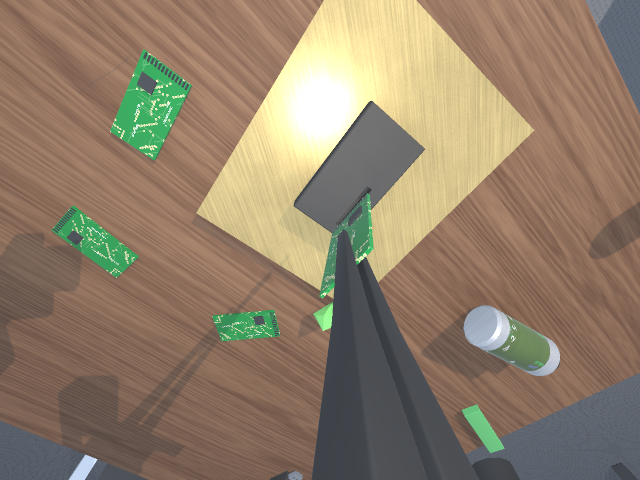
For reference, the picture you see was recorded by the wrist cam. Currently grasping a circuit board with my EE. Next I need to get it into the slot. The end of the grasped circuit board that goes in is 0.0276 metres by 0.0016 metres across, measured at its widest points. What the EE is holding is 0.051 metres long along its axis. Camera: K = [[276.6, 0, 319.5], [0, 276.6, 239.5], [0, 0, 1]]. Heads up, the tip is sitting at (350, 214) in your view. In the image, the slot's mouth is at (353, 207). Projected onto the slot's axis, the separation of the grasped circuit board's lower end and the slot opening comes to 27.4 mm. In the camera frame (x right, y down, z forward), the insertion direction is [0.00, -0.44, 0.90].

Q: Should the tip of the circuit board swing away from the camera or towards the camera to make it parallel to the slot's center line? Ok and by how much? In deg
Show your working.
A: Tip at (350, 214)
20 mm back along its center line: (348, 232)
If it were straight, that would be at (354, 230)
The difference has a component of 0.3 px away from the camera
At about 2.07 px/mm, that's 0.3 / 2.07 = 0.1 mm
Its back end leans asin(0.1 / 20) = 0° that way
Answer: 0 degrees
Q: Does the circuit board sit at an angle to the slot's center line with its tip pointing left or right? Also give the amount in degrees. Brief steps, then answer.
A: Tip at (350, 214)
20 mm back along its center line: (348, 232)
If it were straight, that would be at (354, 230)
The difference has a component of 6.6 px left
At about 2.3 px/mm, that's 6.6 / 2.3 = 2.9 mm
Its back end leans asin(2.9 / 20) = 8° that way, so its tip points right
Answer: 8 degrees right
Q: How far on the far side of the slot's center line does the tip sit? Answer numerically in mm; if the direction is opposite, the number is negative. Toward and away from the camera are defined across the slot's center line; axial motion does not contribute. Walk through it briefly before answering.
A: Tip at (350, 214), slot at (353, 207)
Gap along the axis ≈ 27.4 mm
Pushed straight in, it lands at (345, 197)
Its miss has a component of 11.2 px towards the camera
Scale that way ≈ 1.59 px/mm
Offset = 11.2 / 1.59 = 7.0 mm
Answer: -7.0
